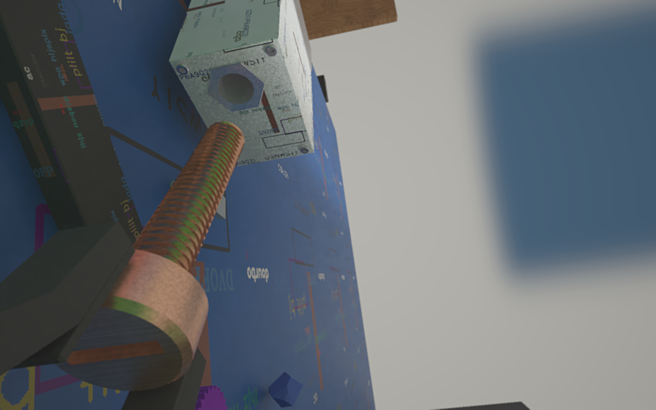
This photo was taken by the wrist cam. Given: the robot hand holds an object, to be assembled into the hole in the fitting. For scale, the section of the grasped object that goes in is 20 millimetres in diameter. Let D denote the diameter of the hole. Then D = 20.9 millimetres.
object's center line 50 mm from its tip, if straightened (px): (213, 215)
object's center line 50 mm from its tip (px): (199, 188)
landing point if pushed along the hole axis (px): (233, 91)
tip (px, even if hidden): (226, 138)
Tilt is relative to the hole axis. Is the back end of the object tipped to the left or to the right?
left
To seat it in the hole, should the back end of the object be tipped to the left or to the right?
right
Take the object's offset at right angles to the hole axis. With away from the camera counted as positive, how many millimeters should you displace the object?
-2.1 mm
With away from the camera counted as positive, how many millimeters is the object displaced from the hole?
2.1 mm
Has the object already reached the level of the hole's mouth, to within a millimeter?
no
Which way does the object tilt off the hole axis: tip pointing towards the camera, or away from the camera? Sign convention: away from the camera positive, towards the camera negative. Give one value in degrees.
16
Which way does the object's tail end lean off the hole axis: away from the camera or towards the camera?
towards
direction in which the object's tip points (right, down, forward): [0.00, -0.56, 0.83]
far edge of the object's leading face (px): (223, 152)
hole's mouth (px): (236, 89)
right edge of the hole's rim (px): (254, 93)
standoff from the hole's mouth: 39.9 mm
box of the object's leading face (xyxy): [208, 121, 243, 153]
